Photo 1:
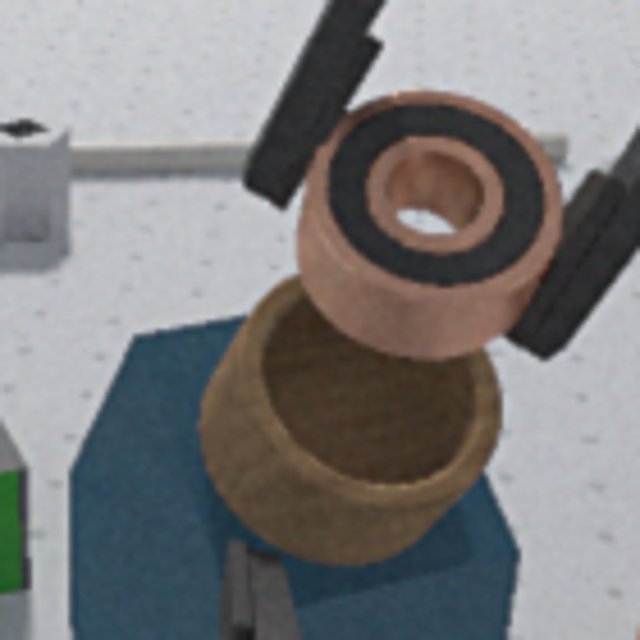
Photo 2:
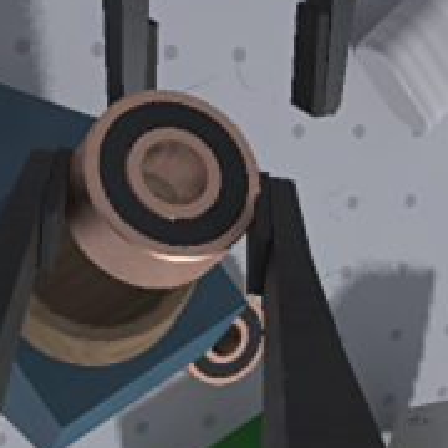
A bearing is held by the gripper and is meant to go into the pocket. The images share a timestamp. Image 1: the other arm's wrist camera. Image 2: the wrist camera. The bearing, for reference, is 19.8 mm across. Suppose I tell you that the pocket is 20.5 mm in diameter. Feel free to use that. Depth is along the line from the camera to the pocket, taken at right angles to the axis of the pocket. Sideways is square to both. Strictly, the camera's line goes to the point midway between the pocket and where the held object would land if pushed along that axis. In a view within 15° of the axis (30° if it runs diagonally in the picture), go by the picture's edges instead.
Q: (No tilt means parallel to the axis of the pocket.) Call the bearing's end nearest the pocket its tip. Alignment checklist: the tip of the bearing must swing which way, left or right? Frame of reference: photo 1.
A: left

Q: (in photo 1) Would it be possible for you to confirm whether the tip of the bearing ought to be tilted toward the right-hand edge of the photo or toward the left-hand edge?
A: It ought to be tilted toward the left-hand edge.

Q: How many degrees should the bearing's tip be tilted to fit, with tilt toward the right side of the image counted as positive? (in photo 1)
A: -9.0°

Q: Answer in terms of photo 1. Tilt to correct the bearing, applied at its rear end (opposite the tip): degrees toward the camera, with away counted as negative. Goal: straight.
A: -8.1°

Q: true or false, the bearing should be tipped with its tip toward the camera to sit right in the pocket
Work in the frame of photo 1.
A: true

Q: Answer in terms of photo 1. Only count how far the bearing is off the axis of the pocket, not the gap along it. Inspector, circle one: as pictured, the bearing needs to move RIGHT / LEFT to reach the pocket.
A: Right
